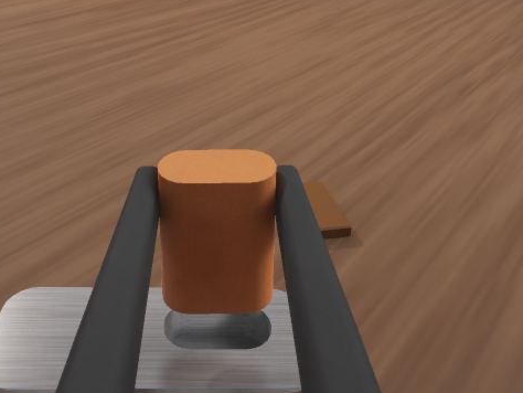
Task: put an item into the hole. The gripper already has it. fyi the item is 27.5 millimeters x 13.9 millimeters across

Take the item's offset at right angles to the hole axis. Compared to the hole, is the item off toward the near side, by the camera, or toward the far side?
Toward the near side, 3.4 mm.
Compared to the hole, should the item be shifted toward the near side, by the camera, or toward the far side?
Toward the far side, 3.4 mm.
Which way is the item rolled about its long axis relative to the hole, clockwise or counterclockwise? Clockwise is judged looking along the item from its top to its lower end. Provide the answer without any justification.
clockwise
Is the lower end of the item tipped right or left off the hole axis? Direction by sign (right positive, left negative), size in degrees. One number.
3
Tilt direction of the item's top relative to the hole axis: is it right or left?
left
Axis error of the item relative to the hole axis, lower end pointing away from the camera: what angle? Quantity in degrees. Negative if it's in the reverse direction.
0
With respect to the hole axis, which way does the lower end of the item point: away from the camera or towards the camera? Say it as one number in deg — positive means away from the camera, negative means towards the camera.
0
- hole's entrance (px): (217, 325)
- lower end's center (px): (217, 291)
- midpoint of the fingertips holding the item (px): (217, 184)
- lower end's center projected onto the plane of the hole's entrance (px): (215, 336)
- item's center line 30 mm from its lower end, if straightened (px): (223, 186)
